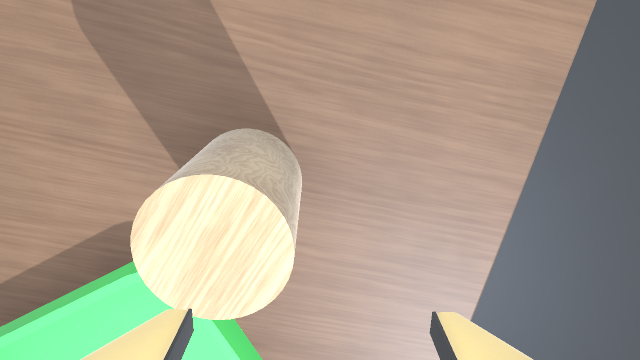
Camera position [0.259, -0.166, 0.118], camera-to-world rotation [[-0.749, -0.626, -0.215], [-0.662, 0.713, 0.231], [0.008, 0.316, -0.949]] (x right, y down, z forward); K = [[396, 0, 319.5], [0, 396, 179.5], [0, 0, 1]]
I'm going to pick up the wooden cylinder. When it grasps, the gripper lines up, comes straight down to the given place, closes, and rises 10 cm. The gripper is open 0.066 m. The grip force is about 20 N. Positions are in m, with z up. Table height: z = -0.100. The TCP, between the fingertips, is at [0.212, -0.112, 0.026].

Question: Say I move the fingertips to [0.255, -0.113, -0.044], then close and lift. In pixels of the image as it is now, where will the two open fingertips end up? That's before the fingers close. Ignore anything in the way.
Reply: [160, 152] and [317, 154]

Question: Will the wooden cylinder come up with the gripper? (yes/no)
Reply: no

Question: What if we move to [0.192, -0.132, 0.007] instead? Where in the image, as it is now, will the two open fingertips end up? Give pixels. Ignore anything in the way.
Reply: [297, 275] and [501, 278]
